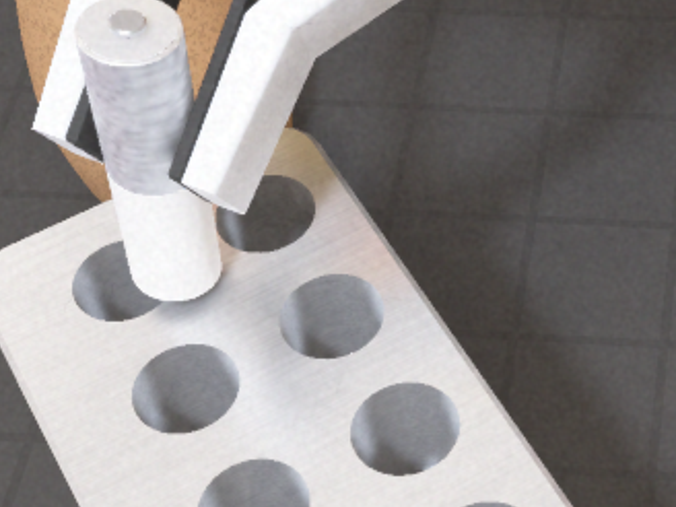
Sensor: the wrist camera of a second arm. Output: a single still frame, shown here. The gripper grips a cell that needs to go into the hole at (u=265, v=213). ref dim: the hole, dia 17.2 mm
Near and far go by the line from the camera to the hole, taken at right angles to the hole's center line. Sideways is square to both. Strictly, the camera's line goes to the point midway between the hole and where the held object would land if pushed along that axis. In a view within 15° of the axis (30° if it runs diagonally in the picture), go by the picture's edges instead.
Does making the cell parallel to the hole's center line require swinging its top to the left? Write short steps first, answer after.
Lower end at (176, 268)
50 mm back along its center line: (128, 27)
If it were straight, that would be at (63, 37)
The difference has a component of 63.3 px to the right
At about 7.58 px/mm, that's 63.3 / 7.58 = 8.4 mm
Its top leans asin(8.4 / 50) = 10° that way, so its lower end points to the left
=> yes
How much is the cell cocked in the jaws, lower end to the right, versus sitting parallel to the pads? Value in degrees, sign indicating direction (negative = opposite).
0
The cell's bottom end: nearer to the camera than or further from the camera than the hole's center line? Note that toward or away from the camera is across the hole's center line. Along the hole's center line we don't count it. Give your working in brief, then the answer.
Lower end at (176, 268), hole at (265, 213)
Gap along the axis ≈ 2.3 mm
Pushed straight in, it lands at (181, 277)
Its miss has a component of 30.9 px nearer to the camera
Scale that way ≈ 4.54 px/mm
Offset = 30.9 / 4.54 = 6.8 mm
=> nearer
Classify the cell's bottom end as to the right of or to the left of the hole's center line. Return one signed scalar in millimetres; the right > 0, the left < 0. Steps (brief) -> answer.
Lower end at (176, 268), hole at (265, 213)
Gap along the axis ≈ 2.3 mm
Pushed straight in, it lands at (181, 277)
Its miss has a component of 103.0 px to the left
Scale that way ≈ 6.07 px/mm
Offset = 103.0 / 6.07 = 17.0 mm
=> -17.0
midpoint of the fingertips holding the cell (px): (141, 172)
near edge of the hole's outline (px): (281, 248)
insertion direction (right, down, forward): [0.03, 0.50, 0.87]
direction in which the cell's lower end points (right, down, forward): [-0.14, 0.53, 0.84]
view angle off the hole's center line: 43 degrees
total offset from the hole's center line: 18.3 mm
